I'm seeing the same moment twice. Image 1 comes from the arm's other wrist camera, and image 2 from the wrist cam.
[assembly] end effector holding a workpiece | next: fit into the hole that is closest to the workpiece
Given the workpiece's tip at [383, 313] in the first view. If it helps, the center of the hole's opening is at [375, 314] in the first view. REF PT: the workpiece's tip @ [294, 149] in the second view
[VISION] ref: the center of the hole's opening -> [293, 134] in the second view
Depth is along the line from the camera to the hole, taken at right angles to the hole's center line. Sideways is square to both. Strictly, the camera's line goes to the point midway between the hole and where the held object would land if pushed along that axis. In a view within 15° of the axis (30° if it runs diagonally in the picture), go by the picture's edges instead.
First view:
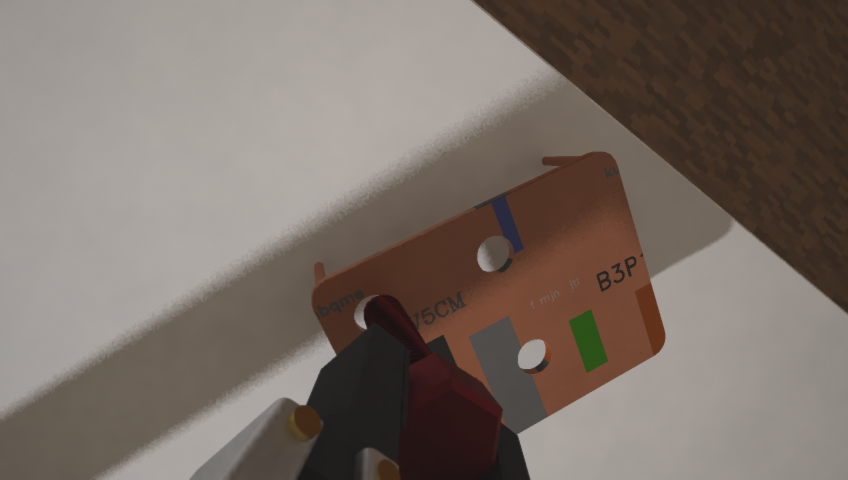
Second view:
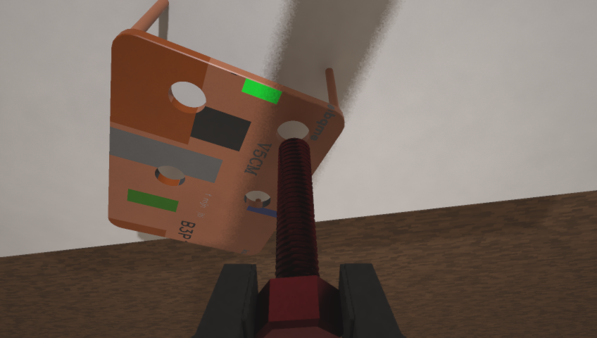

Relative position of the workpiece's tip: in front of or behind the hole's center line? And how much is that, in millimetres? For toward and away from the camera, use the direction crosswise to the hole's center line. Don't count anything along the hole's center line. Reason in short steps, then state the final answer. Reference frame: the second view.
The second view: tip at [294, 149], hole at [293, 134]
The first view: tip at [383, 313], hole at [375, 314]
Let g be the gap along the axis, d the offset away from the second view's camera, and s the offset to the right in the second view
s ≈ 0.6 mm
In the second view it looks 7.3 mm out along the axis: 0.62 g + 0.78 d = 7.3
In the first view it looks 3.1 mm across the axis (right is positive): 0.91 d - 0.42 s = 3.1
Solving: g = 7.1 mm, d = 3.7 mm
Final answer: 3.7 mm behind
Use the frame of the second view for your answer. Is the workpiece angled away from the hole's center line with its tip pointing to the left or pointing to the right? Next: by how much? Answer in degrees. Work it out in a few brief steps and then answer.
Tip at [294, 149]
50 mm back along its center line: [296, 234]
If it were straight, that would be at [293, 234]
The difference has a component of 3.0 px to the right
At about 2.57 px/mm, that's 3.0 / 2.57 = 1.2 mm
Its tail end leans asin(1.2 / 50) = 1° that way, so its tip points to the left
Final answer: 1° left
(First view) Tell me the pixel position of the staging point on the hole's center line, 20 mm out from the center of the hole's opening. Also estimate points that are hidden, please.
[383, 333]
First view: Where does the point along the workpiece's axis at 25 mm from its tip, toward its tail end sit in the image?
[393, 336]
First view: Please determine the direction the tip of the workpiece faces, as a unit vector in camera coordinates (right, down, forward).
[-0.23, -0.15, 0.96]
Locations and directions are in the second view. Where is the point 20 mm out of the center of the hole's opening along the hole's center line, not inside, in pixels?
[292, 161]
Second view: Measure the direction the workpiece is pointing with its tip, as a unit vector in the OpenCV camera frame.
[-0.03, -0.71, 0.71]
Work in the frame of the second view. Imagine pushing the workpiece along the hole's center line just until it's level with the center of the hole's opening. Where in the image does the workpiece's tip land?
[294, 139]
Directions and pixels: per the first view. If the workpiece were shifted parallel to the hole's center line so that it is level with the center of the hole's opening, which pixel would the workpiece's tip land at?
[380, 307]
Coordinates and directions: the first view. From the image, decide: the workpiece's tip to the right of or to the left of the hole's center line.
Right
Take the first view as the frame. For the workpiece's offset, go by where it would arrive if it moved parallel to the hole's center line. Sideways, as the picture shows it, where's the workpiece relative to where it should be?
Too far right
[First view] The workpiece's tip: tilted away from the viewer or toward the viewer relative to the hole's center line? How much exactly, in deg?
1° away
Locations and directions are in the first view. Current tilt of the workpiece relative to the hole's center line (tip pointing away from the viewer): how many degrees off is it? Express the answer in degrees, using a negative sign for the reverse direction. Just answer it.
1
